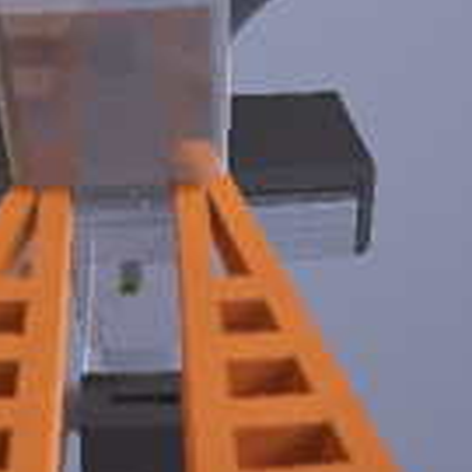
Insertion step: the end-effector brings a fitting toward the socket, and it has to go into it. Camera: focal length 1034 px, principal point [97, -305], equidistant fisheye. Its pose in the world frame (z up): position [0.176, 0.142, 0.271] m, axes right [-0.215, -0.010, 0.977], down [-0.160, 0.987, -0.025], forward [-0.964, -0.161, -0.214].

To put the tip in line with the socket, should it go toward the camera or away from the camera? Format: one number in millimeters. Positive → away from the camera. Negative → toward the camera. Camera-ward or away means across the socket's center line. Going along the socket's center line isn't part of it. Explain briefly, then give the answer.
Tip at [139, 371], socket at [144, 398]
Gap along the axis ≈ 6.1 mm
Pushed straight in, it lands at [139, 392]
Its miss has a component of 5.2 px away from the camera
Scale that way ≈ 4.54 px/mm
Offset = 5.2 / 4.54 = 1.1 mm
=> -1.1
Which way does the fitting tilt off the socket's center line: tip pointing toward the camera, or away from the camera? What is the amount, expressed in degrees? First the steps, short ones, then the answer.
Tip at [139, 371]
50 mm back along its center line: [123, 190]
If it were straight, that would be at [143, 145]
The difference has a component of 41.3 px toward the camera
At about 4.85 px/mm, that's 41.3 / 4.85 = 8.5 mm
Its back end leans asin(8.5 / 50) = 10° that way, so its tip points away from the camera
=> Away, 10°
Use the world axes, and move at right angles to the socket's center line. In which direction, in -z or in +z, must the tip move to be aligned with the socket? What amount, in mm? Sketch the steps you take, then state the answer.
Move right ≈ 0.8 mm, along [-0.17, 0.00, 0.99]
Move away from the camera ≈ -1.1 mm, along [-0.90, -0.40, -0.15]
z: 0.8 × 0.99 + -1.1 × -0.15 = 1.0 mm
=> +z, 1.0 mm
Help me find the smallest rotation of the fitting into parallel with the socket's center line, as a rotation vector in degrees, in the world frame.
[-1, -1, -10]
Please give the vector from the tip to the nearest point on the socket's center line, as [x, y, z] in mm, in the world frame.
[0.9, 0.5, 1.0]
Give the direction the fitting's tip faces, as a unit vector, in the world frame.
[-0.55, 0.83, -0.04]
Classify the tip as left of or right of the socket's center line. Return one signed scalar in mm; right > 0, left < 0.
-0.8
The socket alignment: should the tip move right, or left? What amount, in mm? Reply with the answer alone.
Right, 0.8 mm
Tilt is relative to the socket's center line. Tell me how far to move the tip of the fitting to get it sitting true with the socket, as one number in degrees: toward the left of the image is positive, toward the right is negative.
3°
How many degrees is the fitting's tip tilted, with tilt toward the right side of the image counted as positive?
3°
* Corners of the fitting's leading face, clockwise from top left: [117, 369], [161, 367], [161, 373], [117, 375]
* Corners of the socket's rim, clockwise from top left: [109, 393], [178, 392], [179, 402], [109, 403]
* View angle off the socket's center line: 37°
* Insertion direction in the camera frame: [0.01, 0.97, 0.25]
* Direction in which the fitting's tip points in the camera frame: [0.07, 0.91, 0.41]
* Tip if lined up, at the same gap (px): [144, 376]
